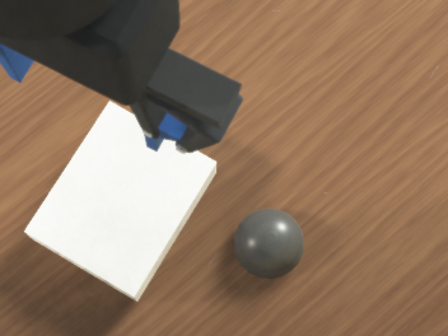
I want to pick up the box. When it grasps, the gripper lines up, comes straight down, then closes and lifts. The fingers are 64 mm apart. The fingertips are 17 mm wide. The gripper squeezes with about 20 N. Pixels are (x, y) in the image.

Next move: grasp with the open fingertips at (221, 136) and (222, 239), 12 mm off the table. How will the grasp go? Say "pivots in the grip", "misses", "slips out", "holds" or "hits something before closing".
slips out
